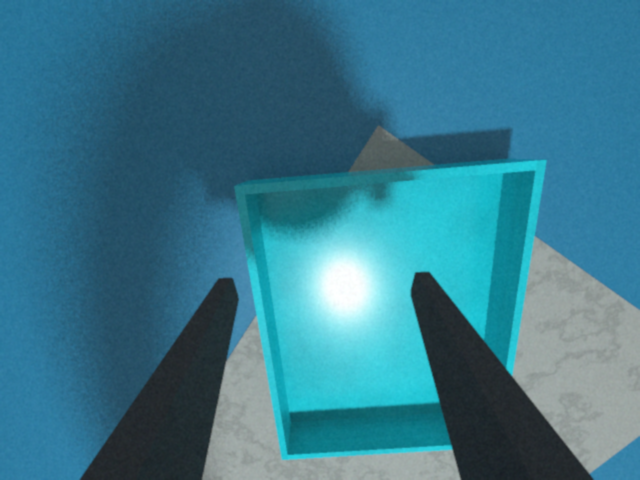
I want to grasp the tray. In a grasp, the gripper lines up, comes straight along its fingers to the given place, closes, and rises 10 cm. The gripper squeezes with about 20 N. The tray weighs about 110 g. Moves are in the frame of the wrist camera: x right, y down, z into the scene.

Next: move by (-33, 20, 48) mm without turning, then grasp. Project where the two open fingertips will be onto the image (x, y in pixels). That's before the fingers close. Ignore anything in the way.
(202, 308) and (322, 305)

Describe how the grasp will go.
It's held firmly, and lifts cleanly.
